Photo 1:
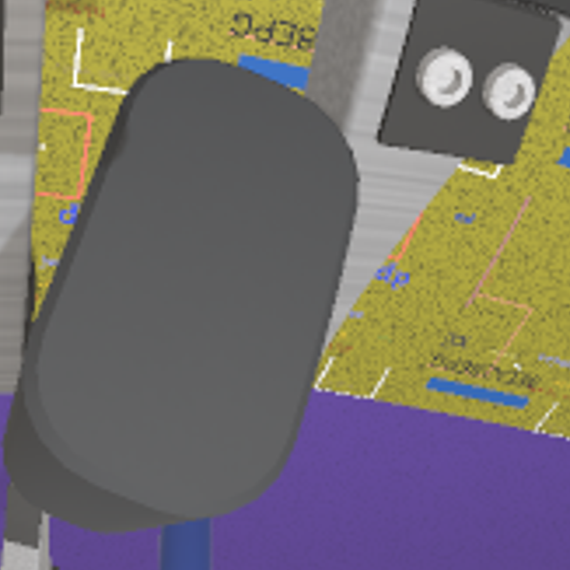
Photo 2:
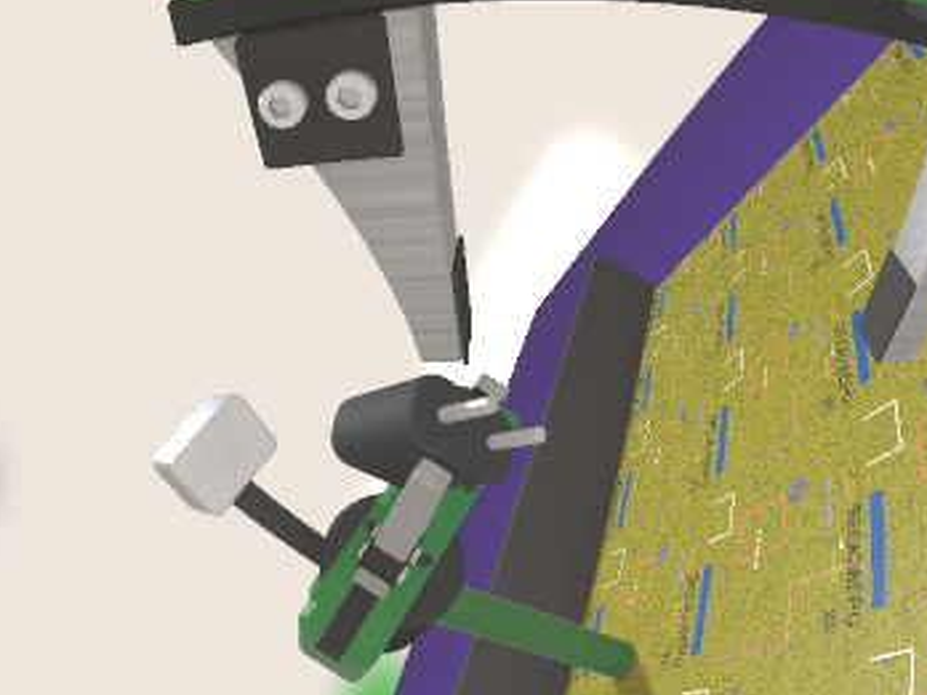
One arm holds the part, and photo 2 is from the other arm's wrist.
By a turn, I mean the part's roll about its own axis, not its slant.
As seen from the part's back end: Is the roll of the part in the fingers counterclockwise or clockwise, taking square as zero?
clockwise
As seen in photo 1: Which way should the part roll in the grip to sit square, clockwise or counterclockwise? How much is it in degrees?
counterclockwise, 23 degrees
